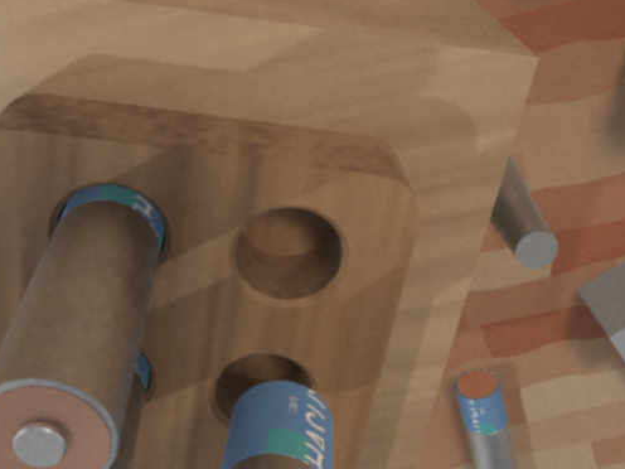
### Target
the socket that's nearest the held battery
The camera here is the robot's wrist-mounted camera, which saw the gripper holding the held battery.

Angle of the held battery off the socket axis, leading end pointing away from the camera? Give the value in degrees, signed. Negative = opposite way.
7

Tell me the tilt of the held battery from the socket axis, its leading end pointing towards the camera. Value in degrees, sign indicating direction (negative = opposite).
-7

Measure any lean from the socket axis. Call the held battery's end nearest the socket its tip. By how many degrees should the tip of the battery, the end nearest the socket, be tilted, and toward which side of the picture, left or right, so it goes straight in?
5° to the left

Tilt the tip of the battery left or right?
Left

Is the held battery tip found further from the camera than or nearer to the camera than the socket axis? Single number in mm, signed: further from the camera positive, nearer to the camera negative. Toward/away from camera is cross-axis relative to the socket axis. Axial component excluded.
-4.8
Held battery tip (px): (282, 423)
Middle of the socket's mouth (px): (263, 396)
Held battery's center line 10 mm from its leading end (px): (278, 460)
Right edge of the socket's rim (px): (312, 395)
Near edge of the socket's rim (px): (262, 357)
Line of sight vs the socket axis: 42 degrees
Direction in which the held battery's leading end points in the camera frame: [0.09, -0.30, 0.95]
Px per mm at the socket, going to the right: 5.1
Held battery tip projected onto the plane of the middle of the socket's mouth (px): (279, 376)
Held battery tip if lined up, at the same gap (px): (264, 444)
